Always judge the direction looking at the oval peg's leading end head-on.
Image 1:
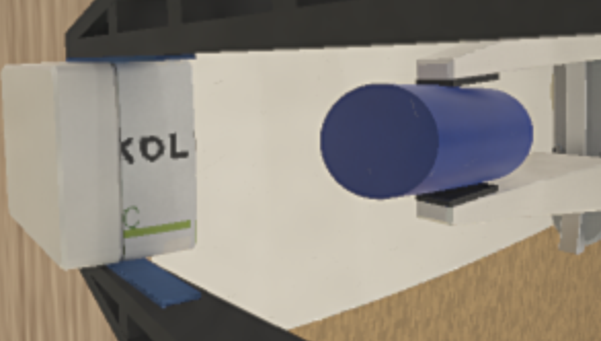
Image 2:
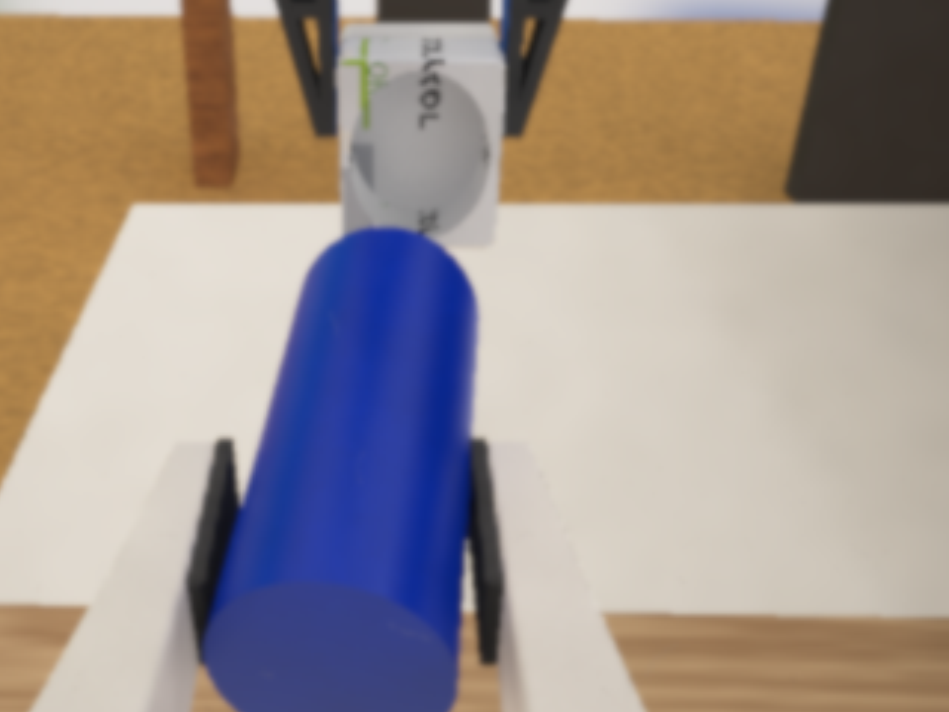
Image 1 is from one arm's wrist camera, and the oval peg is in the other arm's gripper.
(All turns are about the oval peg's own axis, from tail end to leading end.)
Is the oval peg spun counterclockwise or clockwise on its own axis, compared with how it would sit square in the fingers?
counterclockwise
